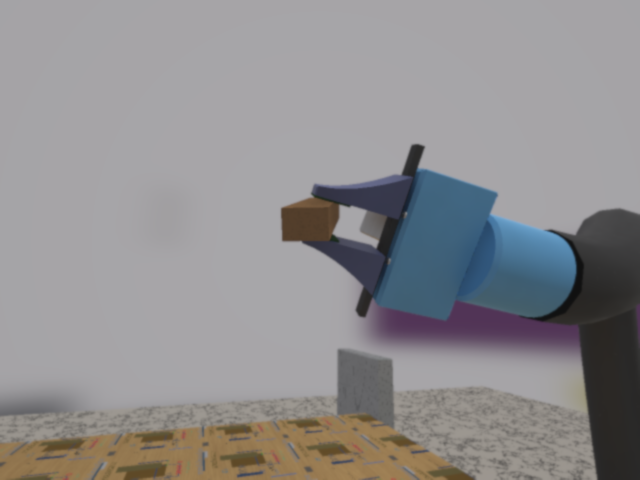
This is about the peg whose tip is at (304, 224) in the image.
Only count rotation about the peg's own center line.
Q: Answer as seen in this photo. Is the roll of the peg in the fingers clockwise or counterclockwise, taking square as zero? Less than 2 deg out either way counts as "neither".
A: Counterclockwise

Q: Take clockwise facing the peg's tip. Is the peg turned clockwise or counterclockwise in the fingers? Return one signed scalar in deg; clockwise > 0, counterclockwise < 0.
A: -18.0

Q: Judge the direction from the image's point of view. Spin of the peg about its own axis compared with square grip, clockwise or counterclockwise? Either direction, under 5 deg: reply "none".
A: Counterclockwise
